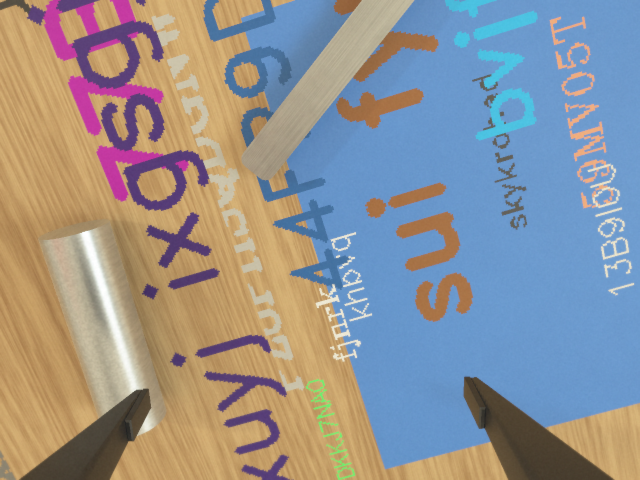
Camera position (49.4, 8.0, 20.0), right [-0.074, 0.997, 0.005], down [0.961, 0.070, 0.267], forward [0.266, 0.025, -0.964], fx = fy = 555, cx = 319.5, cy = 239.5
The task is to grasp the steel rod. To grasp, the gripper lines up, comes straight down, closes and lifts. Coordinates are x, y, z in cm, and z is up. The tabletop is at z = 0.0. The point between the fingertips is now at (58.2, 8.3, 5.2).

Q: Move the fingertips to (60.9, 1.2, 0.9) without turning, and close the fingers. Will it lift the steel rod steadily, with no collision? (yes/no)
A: yes
